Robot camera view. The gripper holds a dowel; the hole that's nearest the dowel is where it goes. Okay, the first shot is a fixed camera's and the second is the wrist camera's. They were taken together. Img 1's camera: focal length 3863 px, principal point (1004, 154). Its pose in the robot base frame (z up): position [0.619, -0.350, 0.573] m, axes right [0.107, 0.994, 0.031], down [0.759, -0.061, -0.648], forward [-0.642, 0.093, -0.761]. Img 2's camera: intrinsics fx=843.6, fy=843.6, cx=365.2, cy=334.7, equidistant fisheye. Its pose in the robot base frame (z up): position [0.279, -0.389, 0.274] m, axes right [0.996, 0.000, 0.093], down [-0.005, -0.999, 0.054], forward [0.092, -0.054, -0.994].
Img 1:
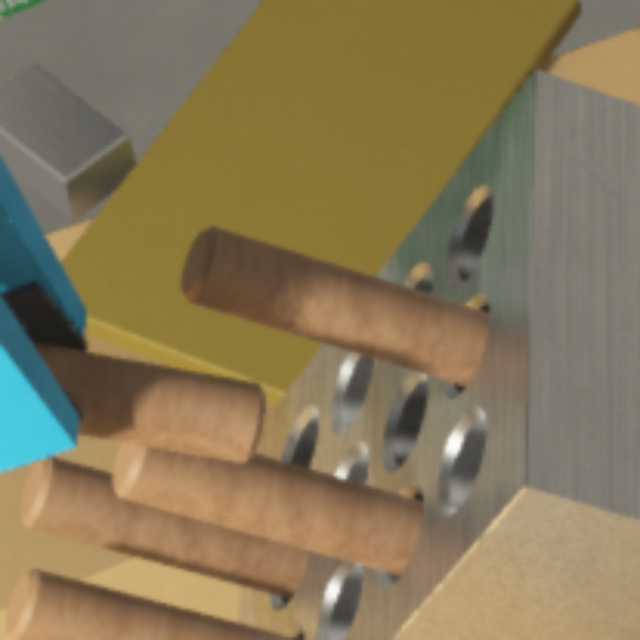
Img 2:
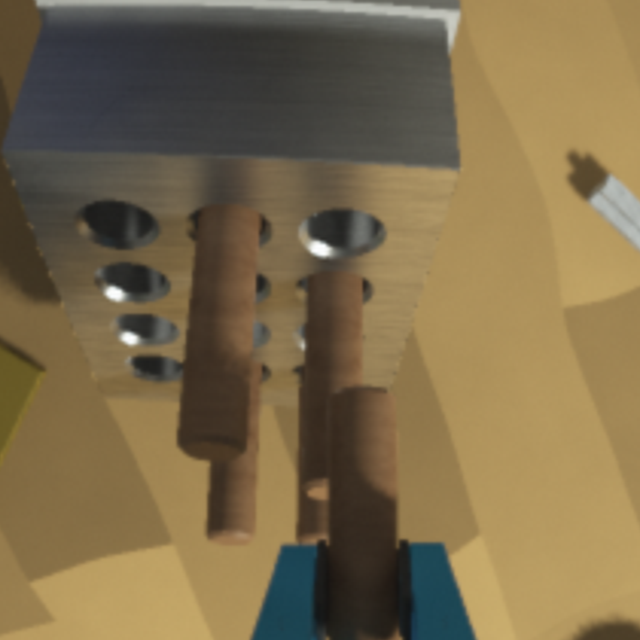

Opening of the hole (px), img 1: (461, 460)
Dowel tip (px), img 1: (257, 424)
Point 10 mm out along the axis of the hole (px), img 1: (398, 442)
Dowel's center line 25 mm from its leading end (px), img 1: (78, 392)
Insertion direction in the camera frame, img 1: [0.85, 0.30, 0.44]
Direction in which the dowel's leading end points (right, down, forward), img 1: [0.92, 0.20, 0.34]
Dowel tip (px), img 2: (362, 392)
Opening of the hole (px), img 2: (342, 234)
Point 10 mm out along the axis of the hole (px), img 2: (342, 281)
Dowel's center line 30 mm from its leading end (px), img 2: (362, 574)
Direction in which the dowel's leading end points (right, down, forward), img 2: [-0.01, -0.95, 0.31]
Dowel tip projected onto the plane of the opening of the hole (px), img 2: (361, 237)
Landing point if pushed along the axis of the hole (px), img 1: (459, 483)

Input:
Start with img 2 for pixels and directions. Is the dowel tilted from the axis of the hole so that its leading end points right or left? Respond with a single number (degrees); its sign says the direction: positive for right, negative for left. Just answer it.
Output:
0

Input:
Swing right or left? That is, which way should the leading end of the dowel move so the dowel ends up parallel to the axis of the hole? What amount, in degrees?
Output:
0 degrees

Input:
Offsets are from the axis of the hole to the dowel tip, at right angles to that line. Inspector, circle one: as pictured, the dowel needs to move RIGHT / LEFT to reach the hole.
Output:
Left

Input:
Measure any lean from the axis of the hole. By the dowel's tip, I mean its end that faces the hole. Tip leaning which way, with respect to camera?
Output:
Toward the camera.

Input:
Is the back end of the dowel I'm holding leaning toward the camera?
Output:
No.

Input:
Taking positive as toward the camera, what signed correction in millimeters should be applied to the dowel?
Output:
+1 mm

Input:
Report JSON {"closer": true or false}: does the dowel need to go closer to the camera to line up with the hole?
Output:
{"closer": true}

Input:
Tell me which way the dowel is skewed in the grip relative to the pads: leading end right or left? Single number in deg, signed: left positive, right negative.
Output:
0

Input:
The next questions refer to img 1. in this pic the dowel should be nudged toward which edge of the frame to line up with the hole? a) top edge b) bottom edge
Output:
a

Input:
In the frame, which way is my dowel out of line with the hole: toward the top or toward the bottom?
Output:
bottom
